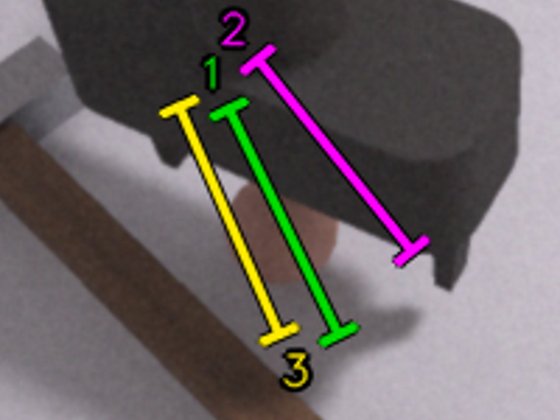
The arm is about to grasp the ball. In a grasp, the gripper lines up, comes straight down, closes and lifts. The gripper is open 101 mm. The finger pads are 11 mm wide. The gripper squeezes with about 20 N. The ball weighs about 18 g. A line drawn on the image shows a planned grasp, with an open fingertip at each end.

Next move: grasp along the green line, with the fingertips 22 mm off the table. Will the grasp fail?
No
